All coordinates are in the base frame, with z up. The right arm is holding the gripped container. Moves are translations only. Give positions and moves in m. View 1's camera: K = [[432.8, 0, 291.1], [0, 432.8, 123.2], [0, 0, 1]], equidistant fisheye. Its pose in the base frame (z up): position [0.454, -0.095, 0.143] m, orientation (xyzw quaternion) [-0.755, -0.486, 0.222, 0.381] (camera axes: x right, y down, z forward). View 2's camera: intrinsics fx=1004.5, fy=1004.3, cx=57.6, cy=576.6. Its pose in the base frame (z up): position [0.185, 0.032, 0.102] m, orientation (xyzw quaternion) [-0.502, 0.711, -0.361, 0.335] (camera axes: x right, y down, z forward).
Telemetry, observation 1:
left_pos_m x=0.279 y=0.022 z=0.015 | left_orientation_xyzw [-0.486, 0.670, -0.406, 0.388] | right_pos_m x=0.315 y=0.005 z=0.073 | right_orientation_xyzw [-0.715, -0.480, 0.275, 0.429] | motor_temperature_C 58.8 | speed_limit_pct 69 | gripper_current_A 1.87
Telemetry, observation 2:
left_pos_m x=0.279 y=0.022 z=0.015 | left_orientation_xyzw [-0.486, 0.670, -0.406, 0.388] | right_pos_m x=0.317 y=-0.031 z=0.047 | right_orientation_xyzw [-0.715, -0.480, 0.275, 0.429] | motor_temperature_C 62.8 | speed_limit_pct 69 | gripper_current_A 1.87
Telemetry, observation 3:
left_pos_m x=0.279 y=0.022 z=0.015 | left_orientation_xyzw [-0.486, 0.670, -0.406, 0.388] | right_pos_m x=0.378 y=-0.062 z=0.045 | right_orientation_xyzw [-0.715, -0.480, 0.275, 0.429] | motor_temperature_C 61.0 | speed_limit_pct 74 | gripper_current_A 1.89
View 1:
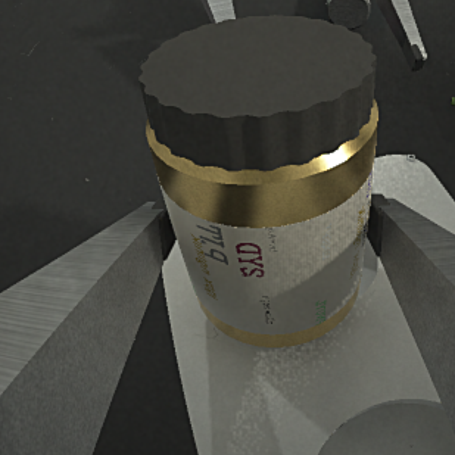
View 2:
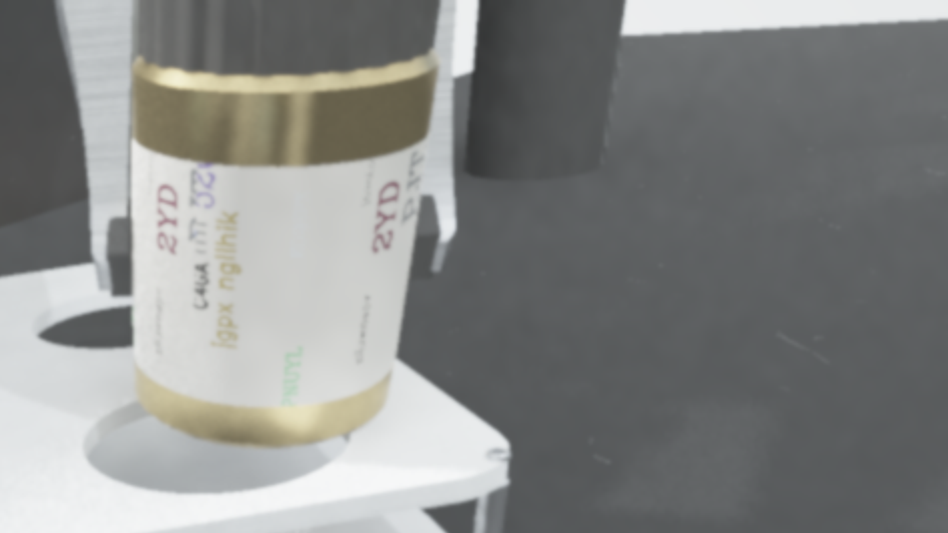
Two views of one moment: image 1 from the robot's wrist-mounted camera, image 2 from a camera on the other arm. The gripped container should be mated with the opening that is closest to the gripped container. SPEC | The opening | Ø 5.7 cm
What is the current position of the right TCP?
x=0.378 y=-0.062 z=0.045
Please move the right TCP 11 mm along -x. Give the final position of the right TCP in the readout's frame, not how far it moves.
x=0.367 y=-0.062 z=0.045
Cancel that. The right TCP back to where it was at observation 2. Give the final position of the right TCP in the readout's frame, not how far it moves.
x=0.317 y=-0.031 z=0.047
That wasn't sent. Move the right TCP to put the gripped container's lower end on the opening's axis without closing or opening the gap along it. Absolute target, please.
x=0.368 y=-0.047 z=0.045
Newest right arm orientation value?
[-0.715, -0.480, 0.275, 0.429]
